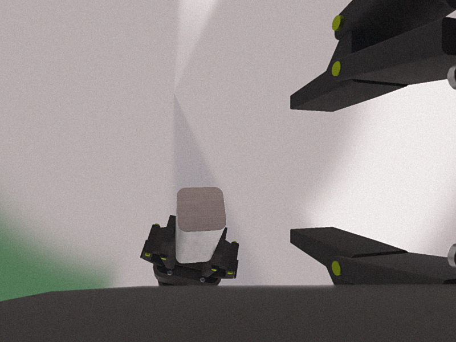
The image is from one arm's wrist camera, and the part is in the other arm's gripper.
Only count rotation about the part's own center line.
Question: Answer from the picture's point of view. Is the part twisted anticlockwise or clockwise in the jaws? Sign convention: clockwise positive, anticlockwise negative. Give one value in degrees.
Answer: -16.6
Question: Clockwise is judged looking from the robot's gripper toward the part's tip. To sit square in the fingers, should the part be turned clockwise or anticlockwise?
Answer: Anticlockwise
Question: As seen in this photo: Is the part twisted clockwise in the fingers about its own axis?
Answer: No
